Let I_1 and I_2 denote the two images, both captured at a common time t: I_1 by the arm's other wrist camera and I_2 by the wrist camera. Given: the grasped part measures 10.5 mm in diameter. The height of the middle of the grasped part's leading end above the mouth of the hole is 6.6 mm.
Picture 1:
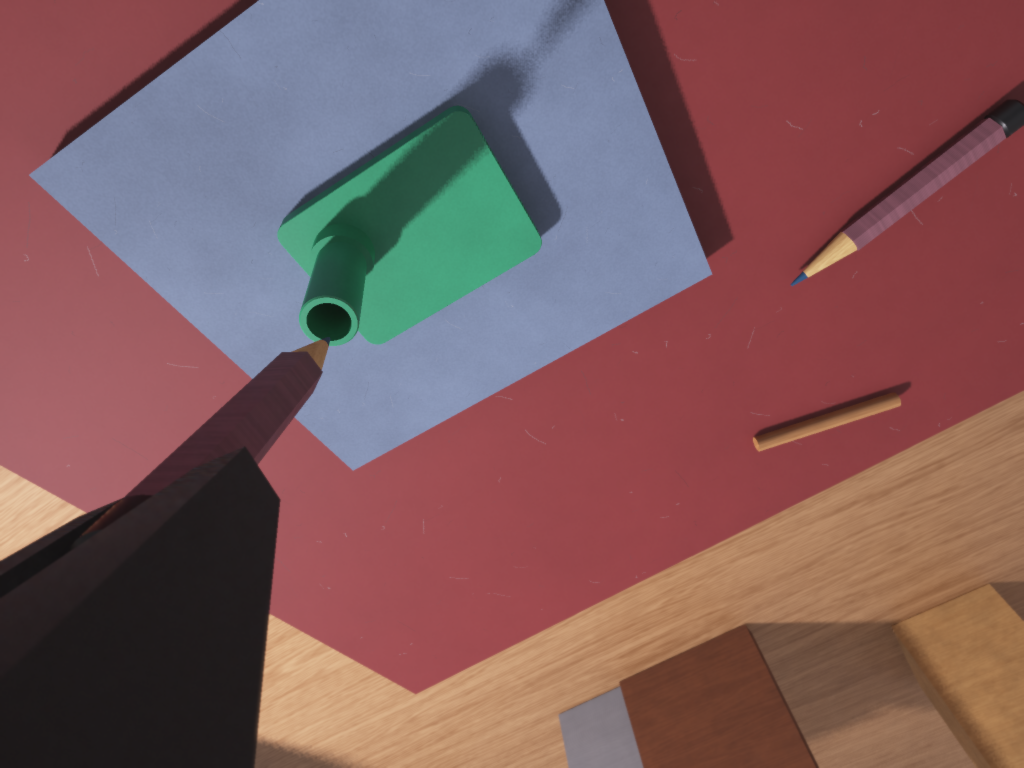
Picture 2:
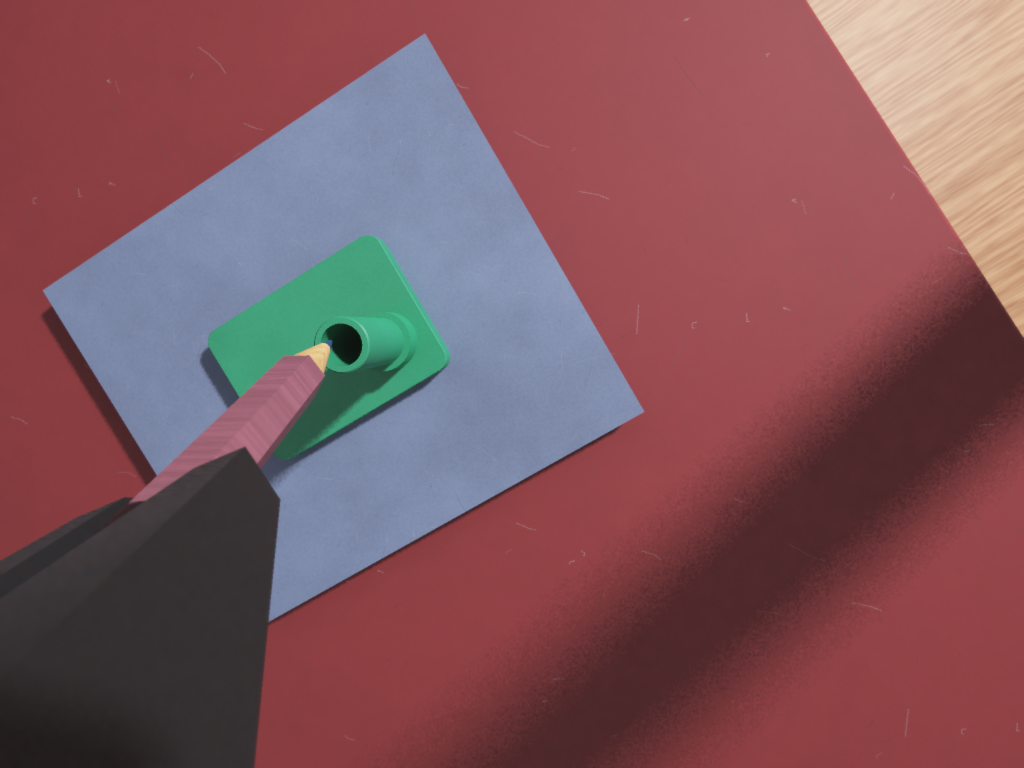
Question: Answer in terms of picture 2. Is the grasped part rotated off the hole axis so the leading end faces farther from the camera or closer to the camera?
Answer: Farther
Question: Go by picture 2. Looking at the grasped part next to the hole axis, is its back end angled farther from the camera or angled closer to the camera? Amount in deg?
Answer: Closer, 5.2°
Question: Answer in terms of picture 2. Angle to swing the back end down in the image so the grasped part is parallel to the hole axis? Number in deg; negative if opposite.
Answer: -15.6
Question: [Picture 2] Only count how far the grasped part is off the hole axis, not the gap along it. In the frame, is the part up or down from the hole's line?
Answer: It's up from the line in the frame.
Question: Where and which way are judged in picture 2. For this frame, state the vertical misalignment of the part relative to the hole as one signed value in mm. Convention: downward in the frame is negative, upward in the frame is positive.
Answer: +1 mm
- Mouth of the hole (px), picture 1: (329, 322)
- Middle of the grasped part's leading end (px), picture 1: (328, 338)
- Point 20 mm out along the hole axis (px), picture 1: (319, 365)
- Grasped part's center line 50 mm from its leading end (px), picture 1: (252, 422)
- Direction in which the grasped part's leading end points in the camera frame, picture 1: [-0.03, -0.35, 0.94]
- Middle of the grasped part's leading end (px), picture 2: (330, 341)
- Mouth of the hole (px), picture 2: (341, 344)
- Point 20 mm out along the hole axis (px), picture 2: (309, 347)
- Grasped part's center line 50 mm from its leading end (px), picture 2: (255, 426)
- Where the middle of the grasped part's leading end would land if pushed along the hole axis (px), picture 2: (339, 341)
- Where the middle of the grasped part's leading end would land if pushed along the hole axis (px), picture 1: (331, 325)
